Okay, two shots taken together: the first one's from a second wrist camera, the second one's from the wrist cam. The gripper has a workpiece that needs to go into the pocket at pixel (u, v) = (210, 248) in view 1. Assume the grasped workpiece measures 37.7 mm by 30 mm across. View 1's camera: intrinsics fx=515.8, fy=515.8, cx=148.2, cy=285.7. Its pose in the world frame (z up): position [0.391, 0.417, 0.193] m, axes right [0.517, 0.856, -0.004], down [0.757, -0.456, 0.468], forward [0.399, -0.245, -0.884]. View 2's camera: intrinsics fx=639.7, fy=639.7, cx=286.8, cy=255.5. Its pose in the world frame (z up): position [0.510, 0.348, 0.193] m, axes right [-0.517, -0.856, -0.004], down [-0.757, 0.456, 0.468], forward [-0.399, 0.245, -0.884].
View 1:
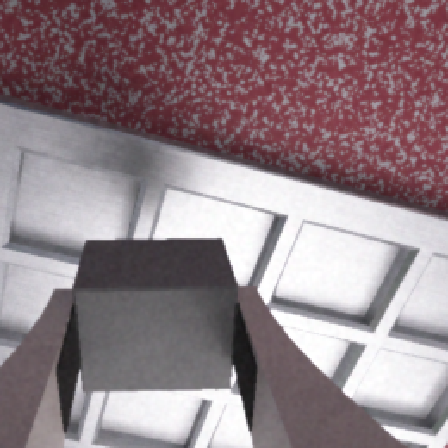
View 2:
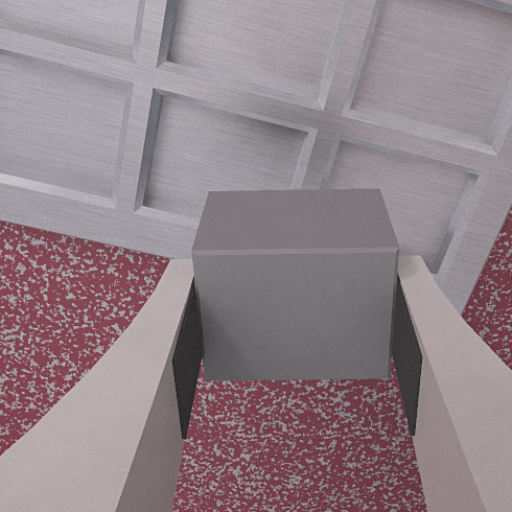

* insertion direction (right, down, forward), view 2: [0.00, -0.47, 0.88]
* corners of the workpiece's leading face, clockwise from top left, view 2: [212, 192], [376, 190], [370, 300], [221, 302]
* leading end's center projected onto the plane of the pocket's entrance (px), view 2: [294, 188]
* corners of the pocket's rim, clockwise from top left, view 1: [167, 190], [281, 219], [249, 300], [143, 275]
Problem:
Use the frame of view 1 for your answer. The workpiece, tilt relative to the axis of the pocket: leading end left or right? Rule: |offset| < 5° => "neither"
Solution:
neither
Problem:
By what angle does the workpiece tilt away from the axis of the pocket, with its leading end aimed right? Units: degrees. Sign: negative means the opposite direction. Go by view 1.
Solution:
0
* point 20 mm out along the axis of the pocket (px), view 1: [216, 272]
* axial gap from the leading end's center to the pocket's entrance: 0.0376 m
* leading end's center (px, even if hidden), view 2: [295, 248]
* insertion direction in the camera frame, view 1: [0.00, -0.47, 0.88]
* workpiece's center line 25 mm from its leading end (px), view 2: [296, 306]
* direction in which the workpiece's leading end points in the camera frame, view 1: [0.00, -0.47, 0.88]
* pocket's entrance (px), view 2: [222, 172]
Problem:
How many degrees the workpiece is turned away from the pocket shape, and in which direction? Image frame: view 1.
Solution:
16° counterclockwise
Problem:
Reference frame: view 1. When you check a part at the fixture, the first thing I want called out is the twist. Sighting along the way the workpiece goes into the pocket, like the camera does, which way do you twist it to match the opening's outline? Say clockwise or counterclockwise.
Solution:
clockwise
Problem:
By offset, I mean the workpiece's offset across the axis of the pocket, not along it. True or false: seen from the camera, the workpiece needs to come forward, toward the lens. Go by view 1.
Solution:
False
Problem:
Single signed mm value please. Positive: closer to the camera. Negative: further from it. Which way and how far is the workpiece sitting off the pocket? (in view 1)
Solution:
7.8
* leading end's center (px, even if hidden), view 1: [155, 285]
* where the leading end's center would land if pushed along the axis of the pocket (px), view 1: [154, 235]
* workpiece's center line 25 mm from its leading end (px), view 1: [155, 332]
